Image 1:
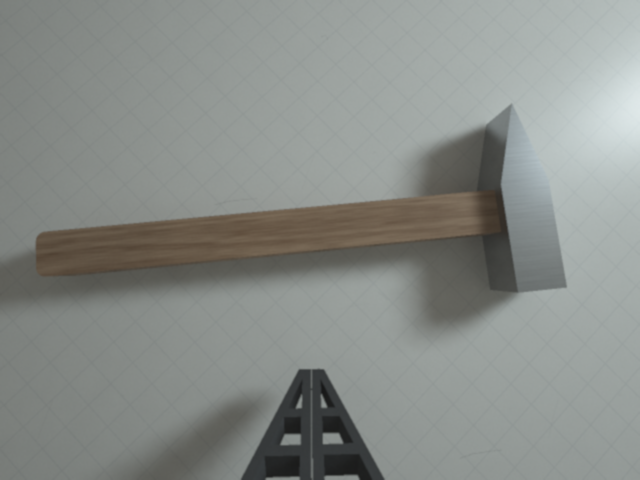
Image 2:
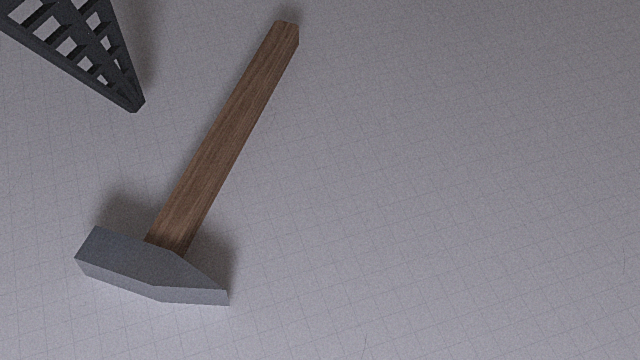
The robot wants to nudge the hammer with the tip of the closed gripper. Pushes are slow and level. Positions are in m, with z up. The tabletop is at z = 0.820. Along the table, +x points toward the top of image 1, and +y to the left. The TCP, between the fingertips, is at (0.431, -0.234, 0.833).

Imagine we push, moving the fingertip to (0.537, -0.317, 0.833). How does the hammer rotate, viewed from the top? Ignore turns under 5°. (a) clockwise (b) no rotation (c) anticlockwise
a
